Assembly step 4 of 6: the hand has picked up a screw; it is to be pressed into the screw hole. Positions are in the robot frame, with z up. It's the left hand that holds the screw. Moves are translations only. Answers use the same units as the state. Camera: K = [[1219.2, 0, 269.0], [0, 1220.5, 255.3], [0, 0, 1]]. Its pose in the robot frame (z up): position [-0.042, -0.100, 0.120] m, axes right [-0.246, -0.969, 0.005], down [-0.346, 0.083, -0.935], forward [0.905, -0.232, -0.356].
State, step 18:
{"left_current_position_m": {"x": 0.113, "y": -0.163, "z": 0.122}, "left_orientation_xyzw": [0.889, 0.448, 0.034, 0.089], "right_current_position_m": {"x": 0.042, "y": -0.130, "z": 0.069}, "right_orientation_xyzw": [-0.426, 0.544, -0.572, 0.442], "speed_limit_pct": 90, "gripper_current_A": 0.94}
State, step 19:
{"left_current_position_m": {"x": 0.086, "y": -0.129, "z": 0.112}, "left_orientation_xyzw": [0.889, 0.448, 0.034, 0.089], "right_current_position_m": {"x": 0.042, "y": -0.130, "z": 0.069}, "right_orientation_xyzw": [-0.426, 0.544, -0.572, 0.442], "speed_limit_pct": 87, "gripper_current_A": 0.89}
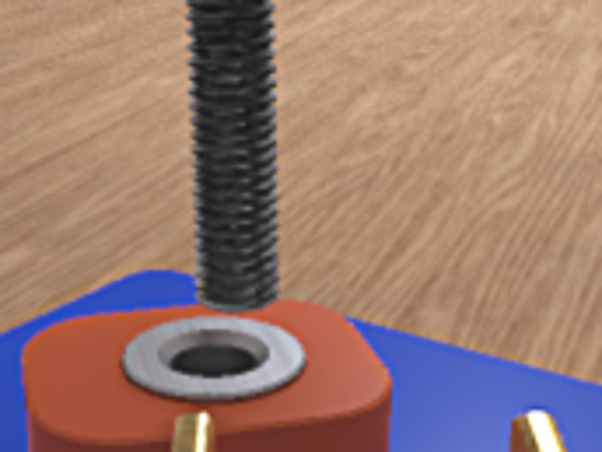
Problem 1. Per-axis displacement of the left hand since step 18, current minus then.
{"x": -0.027, "y": 0.034, "z": -0.010}

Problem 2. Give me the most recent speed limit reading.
87%

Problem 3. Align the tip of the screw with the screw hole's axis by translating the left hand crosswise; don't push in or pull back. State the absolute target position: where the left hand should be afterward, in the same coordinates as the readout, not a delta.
{"x": 0.091, "y": -0.127, "z": 0.112}
